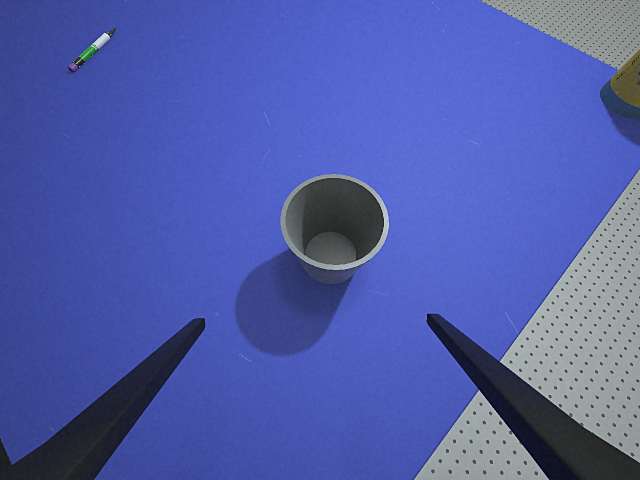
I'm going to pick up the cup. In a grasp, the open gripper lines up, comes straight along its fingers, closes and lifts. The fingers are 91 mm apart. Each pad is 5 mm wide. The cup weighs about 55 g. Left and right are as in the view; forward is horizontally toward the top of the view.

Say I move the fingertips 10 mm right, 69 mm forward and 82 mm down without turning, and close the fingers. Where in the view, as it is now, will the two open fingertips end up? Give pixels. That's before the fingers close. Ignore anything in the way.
[270, 246] and [391, 244]

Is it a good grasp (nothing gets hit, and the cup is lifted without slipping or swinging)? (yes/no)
yes

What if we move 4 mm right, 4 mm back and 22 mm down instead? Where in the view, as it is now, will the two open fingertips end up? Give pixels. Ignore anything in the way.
[227, 338] and [420, 334]

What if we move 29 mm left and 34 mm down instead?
[170, 333] and [348, 329]

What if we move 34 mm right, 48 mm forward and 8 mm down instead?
[294, 227] and [475, 224]

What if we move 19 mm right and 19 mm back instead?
[246, 372] and [481, 367]

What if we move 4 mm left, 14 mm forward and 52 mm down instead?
[232, 312] and [387, 309]

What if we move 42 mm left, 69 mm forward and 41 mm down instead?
[178, 220] and [323, 217]
